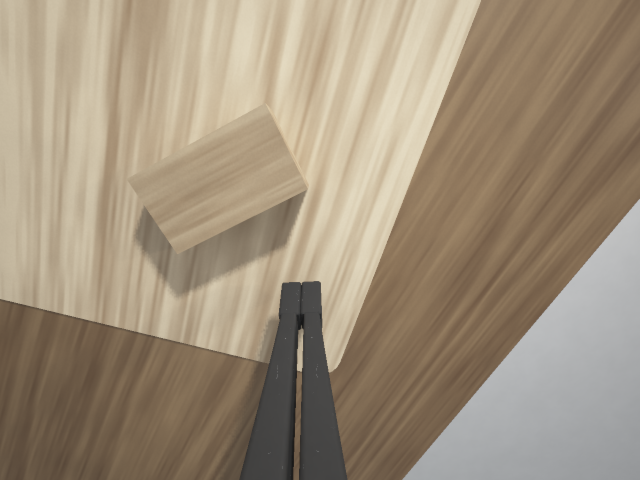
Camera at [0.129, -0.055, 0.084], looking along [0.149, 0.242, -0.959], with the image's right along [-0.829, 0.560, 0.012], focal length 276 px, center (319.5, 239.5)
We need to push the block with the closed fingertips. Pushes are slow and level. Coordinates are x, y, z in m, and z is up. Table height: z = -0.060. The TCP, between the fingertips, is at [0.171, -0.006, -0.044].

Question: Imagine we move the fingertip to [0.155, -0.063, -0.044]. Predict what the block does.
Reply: It slides, and turns counterclockwise by about 25° (seen from above).
